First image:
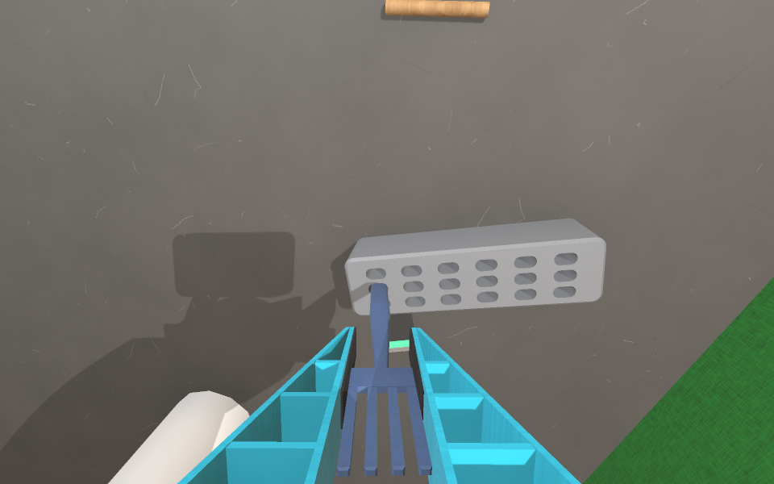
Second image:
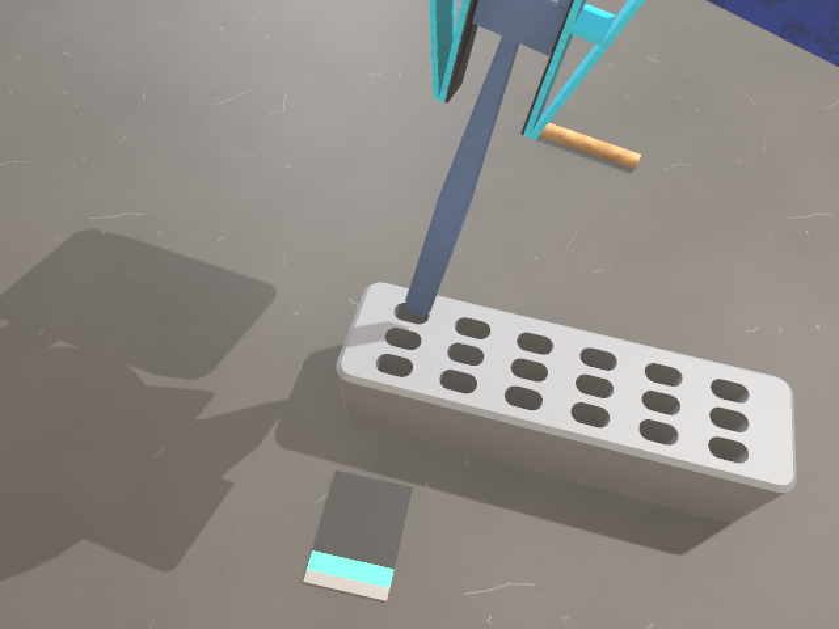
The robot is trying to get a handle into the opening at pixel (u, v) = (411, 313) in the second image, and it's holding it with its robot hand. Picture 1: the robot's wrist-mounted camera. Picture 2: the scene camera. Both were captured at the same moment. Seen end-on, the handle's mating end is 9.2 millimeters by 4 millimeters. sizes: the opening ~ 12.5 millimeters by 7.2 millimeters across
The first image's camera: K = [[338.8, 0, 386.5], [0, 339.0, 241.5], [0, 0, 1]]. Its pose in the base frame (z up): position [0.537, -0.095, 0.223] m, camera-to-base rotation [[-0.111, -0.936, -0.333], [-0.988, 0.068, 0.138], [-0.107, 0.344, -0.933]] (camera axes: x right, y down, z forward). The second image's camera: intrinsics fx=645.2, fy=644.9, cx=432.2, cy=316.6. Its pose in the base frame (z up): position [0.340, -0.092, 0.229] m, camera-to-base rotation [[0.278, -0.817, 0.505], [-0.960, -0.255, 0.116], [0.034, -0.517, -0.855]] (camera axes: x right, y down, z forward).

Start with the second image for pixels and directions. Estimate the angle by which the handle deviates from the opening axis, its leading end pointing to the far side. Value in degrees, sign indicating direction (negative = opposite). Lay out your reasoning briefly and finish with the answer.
Leading end at [415, 312]
50 mm back along its center line: [455, 198]
If it were straight, that would be at [417, 213]
The difference has a component of 19.7 px to the far side
At about 2.84 px/mm, that's 19.7 / 2.84 = 6.9 mm
Its back end leans asin(6.9 / 50) = 8° that way, so its leading end points to the near side
=> -8
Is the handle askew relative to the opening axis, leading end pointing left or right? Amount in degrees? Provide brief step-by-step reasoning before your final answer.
Leading end at [415, 312]
50 mm back along its center line: [455, 198]
If it were straight, that would be at [417, 213]
The difference has a component of 37.9 px right
At about 3.71 px/mm, that's 37.9 / 3.71 = 10.2 mm
Its back end leans asin(10.2 / 50) = 12° that way, so its leading end points left
=> Left, 12 degrees
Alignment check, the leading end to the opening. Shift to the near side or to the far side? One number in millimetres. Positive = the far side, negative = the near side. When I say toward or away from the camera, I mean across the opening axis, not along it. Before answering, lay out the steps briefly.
The second image: leading end at [415, 312], opening at [411, 313]
The first image: leading end at [379, 285], opening at [375, 273]
Let g be the gap along the axis, d the offset away from the second image's camera, and s the offset to the right in the second image
s ≈ 1.4 mm
In the second image it looks 0.5 mm out along the axis: 0.52 g + 0.85 d - 0.01 s = 0.5
In the first image it looks 5.6 mm out along the axis: 0.45 g - 0.69 d - 0.56 s = 5.6
Solving: g = 7.8 mm, d = -4.2 mm
=> 4.2
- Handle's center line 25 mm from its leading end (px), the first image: [379, 298]
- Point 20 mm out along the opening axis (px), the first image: [370, 289]
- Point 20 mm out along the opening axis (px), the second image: [411, 280]
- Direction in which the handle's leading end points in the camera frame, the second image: [-0.24, 0.62, 0.75]
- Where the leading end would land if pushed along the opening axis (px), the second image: [415, 323]
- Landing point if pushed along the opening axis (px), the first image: [380, 279]
